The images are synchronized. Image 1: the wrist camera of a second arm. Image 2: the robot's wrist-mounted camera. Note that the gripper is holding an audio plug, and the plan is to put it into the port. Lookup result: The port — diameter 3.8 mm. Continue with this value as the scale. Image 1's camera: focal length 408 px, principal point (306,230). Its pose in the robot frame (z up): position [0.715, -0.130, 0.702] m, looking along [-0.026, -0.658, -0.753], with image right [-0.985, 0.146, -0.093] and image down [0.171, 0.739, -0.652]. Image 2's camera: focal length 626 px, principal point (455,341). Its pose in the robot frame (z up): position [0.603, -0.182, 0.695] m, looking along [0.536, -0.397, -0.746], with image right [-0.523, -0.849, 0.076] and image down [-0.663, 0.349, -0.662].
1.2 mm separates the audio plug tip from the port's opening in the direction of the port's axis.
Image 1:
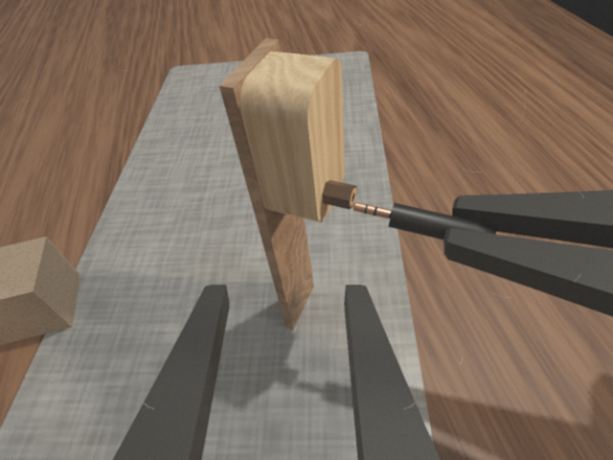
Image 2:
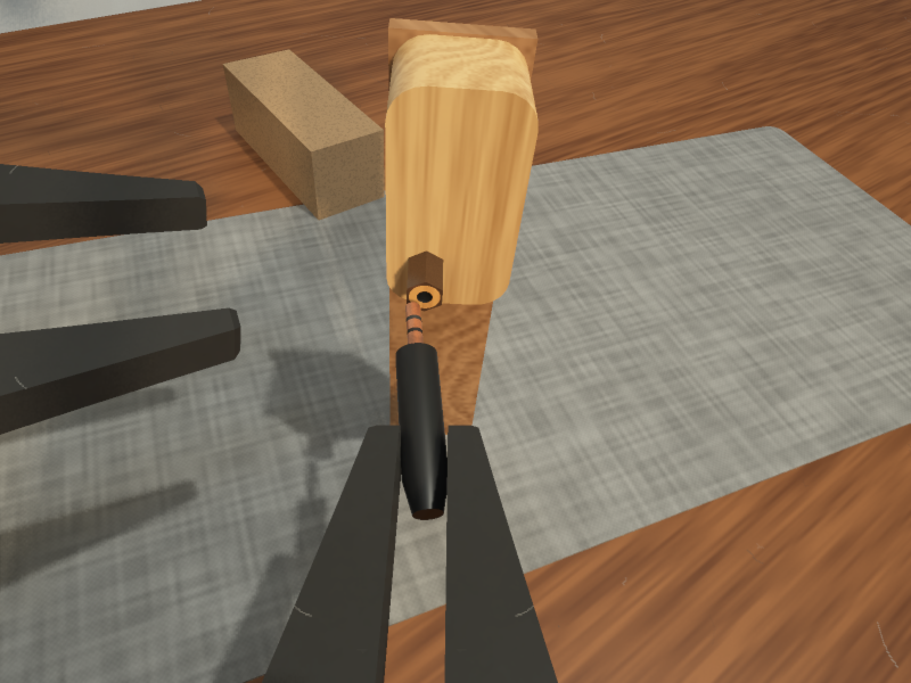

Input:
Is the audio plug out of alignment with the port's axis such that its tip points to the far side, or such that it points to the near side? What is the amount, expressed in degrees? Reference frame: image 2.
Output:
near side, 6 degrees

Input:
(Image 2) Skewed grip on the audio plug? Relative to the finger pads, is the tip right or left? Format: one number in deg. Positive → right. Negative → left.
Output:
-6

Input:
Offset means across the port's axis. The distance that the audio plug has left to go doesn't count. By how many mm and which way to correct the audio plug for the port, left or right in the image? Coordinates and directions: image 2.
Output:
2.7 mm right

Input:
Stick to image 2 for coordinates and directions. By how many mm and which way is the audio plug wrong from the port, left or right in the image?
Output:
2.7 mm left

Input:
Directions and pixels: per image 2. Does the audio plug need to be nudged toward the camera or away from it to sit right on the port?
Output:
Toward it

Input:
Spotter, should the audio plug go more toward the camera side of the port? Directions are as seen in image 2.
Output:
Yes

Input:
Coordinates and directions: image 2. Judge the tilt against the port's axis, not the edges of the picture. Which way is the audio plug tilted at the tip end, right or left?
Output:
Left

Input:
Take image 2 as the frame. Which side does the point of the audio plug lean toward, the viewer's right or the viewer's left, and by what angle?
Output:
The viewer's left, 5°

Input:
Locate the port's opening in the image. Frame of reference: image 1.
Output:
(353,197)

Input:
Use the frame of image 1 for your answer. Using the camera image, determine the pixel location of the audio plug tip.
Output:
(353,206)

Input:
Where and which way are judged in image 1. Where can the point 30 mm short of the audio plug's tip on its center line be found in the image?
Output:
(434,224)

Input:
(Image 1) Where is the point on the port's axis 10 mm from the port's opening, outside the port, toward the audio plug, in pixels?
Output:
(379,203)

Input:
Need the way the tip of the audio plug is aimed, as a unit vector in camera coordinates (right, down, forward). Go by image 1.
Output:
[-0.96, -0.24, 0.17]

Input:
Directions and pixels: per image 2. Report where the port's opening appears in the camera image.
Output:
(424,297)

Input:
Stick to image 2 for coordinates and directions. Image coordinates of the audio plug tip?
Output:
(412,305)

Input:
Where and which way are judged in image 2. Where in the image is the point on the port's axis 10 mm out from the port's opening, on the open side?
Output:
(423,328)

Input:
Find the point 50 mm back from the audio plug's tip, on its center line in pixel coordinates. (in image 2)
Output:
(427,512)

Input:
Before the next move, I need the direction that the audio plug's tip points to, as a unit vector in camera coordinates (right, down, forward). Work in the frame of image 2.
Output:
[-0.10, -0.82, 0.57]

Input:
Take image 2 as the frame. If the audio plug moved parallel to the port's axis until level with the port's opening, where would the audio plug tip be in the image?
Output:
(412,301)

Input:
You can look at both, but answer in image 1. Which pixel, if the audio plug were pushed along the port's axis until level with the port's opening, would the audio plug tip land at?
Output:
(350,205)

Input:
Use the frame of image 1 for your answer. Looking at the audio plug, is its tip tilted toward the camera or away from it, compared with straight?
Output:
toward

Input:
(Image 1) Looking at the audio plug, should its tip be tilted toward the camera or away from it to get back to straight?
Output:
away
